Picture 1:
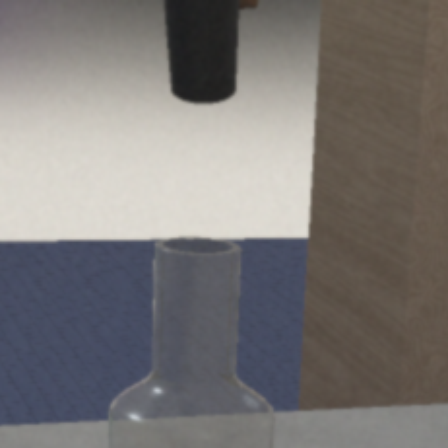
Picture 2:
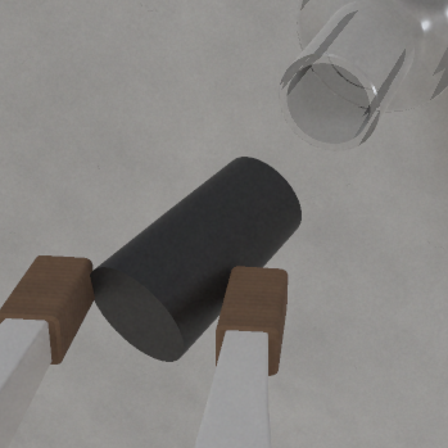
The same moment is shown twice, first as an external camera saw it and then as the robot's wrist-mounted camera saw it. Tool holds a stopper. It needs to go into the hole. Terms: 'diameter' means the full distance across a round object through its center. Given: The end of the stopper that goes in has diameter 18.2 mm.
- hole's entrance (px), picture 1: [198, 245]
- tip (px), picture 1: [203, 89]
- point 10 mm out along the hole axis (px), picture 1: [199, 207]
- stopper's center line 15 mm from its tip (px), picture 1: [202, 33]
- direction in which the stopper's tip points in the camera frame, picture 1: [-0.04, 0.78, 0.63]
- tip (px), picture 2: [263, 196]
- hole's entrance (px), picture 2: [328, 104]
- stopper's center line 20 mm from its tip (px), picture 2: [191, 263]
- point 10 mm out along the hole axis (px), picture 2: [314, 124]
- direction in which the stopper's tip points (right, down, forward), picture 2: [0.53, -0.61, 0.59]
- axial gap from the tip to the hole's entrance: 40 mm
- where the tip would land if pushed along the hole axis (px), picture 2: [328, 104]
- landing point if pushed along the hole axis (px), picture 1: [198, 245]
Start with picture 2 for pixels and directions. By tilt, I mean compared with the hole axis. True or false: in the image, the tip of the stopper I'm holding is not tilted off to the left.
True
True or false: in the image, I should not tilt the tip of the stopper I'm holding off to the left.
False
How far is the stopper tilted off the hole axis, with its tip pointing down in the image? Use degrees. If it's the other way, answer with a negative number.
-9.1
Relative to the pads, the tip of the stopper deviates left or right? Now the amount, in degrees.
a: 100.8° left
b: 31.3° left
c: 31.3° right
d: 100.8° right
c
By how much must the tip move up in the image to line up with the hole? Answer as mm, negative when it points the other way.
0
